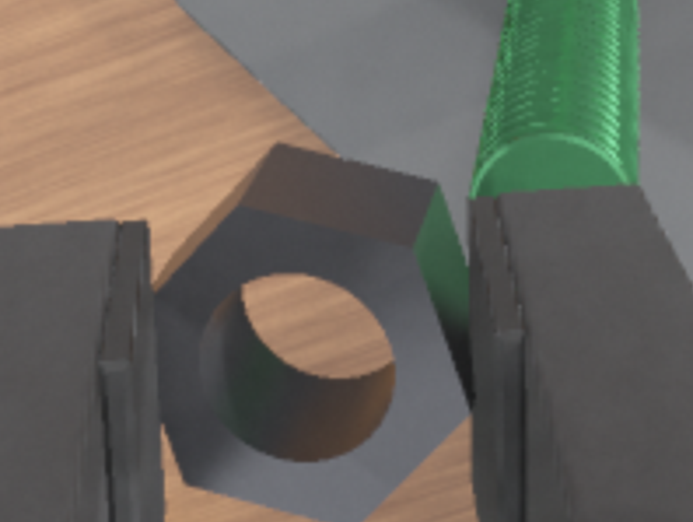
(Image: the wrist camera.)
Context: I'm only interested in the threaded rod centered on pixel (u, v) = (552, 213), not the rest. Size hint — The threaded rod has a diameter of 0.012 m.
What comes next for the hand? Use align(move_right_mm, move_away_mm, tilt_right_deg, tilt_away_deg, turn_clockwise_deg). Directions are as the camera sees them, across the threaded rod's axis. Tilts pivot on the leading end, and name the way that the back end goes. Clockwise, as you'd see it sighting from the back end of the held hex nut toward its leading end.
align(13.5, -6.7, 3, 1, 0)
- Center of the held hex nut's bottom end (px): x=332, y=291
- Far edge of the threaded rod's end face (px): x=535, y=288
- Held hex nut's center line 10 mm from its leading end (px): x=297, y=367
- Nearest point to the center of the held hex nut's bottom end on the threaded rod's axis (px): x=549, y=246
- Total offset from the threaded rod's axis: 15.1 mm
